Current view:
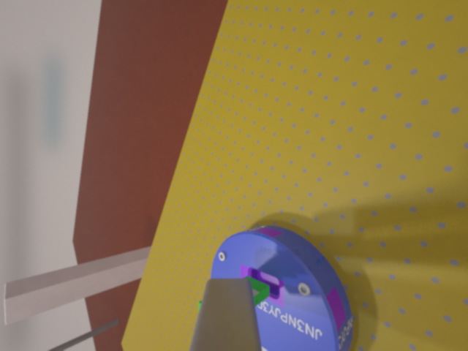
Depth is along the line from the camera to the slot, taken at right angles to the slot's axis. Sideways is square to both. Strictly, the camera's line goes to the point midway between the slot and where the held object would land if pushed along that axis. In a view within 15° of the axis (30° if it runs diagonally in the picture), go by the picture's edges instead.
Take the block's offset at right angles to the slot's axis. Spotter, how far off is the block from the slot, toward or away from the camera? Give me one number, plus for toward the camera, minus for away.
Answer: +1 mm
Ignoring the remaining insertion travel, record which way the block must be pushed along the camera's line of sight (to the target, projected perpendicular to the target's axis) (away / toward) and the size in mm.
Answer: Away, 1 mm
